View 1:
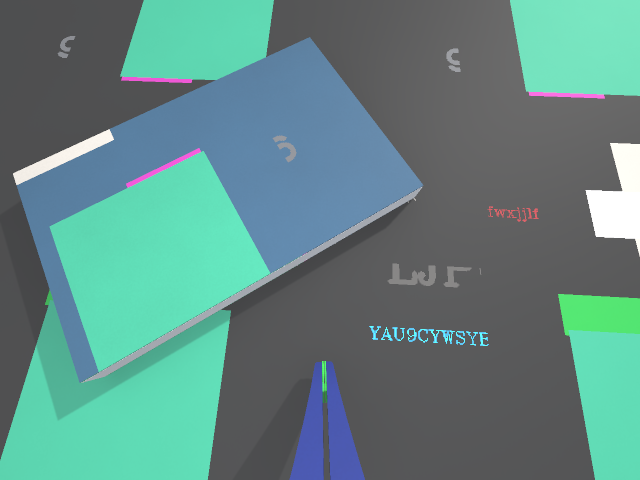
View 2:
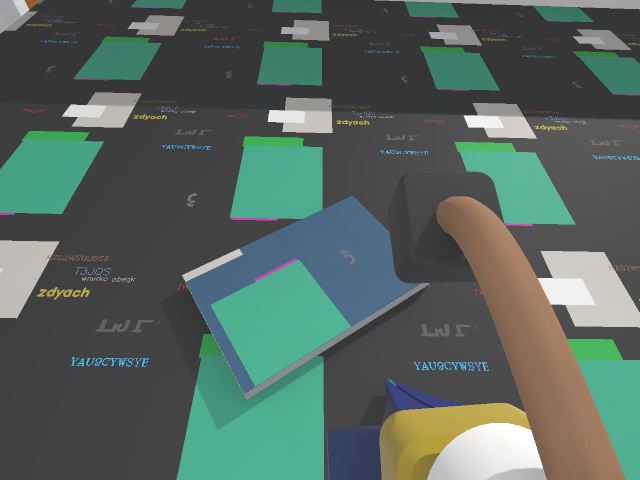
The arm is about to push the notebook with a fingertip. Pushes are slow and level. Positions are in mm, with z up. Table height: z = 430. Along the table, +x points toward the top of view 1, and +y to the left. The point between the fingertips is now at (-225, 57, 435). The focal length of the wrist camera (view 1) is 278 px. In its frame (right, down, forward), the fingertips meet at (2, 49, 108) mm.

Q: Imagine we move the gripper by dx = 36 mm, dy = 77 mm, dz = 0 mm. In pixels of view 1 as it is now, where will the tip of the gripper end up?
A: (143, 273)

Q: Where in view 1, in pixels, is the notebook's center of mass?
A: (220, 186)

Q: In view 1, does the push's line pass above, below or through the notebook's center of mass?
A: Below it

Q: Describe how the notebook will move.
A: It slides, and turns clockwise by about 20° (seen from above).

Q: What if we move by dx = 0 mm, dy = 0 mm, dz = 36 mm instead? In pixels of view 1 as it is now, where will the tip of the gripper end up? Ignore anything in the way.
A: (324, 388)
